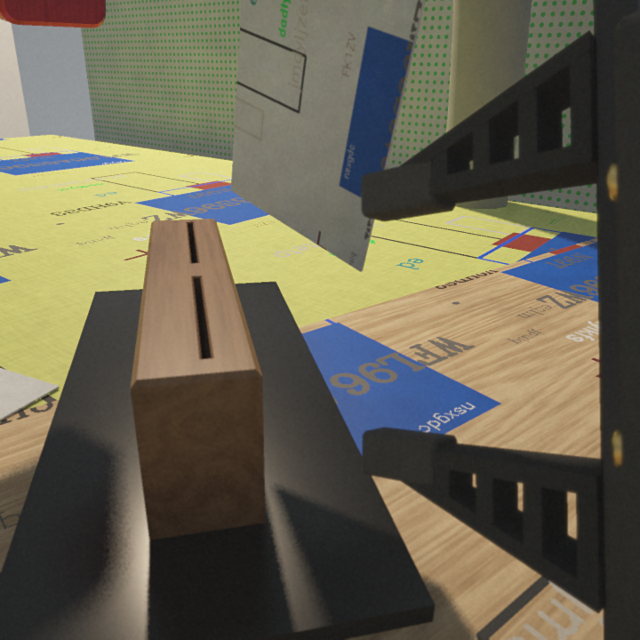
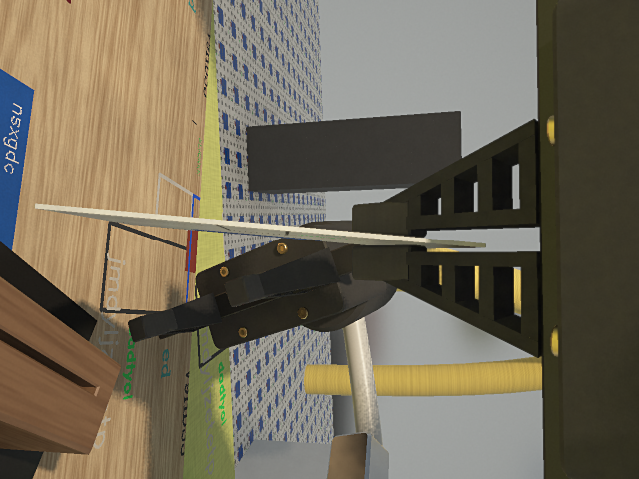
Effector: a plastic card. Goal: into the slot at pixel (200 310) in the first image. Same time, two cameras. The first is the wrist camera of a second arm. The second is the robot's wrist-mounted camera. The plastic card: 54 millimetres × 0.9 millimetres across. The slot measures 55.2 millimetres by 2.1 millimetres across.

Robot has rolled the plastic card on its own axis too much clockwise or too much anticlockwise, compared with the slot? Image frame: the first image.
anticlockwise
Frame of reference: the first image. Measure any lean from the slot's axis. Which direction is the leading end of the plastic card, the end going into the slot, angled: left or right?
left
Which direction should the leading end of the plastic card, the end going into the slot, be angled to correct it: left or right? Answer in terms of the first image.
right
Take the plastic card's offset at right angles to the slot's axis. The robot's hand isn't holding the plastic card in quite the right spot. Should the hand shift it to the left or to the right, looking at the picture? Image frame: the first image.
It should shift it to the left.
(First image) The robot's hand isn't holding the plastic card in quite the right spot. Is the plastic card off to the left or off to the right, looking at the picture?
It's off to the right.
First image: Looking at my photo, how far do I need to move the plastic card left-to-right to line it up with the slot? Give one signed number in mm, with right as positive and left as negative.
-25.4 mm
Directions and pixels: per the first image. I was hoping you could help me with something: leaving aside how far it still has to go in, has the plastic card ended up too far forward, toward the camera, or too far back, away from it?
back
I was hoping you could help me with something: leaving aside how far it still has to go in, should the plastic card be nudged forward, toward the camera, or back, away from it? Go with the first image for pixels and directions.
forward
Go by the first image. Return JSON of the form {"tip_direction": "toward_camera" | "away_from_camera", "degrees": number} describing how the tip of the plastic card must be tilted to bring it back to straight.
{"tip_direction": "toward_camera", "degrees": 15.6}
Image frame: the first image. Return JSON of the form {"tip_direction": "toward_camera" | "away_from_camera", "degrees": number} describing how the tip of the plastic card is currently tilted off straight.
{"tip_direction": "away_from_camera", "degrees": 15.6}
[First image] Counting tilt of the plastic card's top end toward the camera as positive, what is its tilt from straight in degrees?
15.6°
